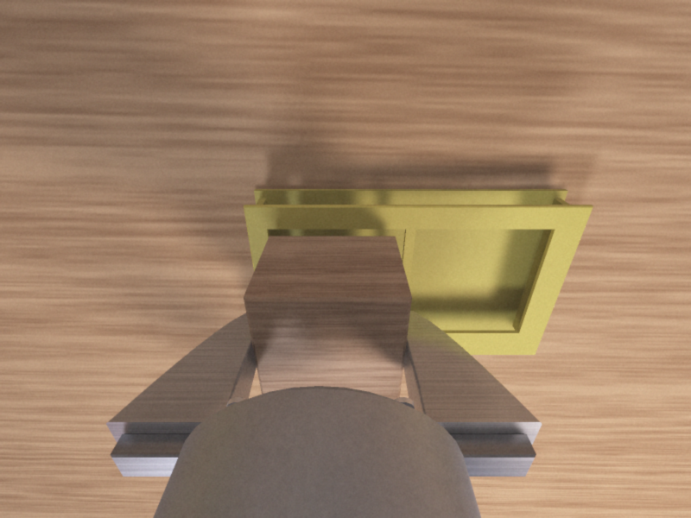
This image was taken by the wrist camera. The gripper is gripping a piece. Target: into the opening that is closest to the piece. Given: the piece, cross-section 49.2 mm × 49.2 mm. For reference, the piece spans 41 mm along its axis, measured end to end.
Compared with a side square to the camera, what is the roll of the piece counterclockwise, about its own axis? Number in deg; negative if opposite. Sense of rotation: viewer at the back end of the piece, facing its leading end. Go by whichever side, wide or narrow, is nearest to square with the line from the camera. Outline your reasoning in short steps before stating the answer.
Across its leading end, its midline runs from [278, 286] to [388, 286]
Square to the camera, that would run from [278, 283] to [388, 289]
So it's rolled about 3° counterclockwise
=> 3
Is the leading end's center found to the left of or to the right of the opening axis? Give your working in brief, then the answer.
Leading end at [333, 286], opening at [337, 286]
Gap along the axis ≈ 4.2 mm
Pushed straight in, it lands at [333, 280]
Its miss has a component of 4.0 px left
Scale that way ≈ 2.27 px/mm
Offset = 4.0 / 2.27 = 1.8 mm
=> left
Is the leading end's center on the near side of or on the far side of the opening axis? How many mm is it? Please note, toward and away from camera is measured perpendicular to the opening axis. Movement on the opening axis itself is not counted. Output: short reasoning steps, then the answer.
Leading end at [333, 286], opening at [337, 286]
Gap along the axis ≈ 4.2 mm
Pushed straight in, it lands at [333, 280]
Its miss has a component of 5.1 px to the near side
Scale that way ≈ 1.86 px/mm
Offset = 5.1 / 1.86 = 2.7 mm
=> 2.7 mm to the near side
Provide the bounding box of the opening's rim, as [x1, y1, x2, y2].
[267, 229, 406, 333]
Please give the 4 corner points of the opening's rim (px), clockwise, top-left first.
[267, 229], [406, 229], [395, 333], [280, 333]
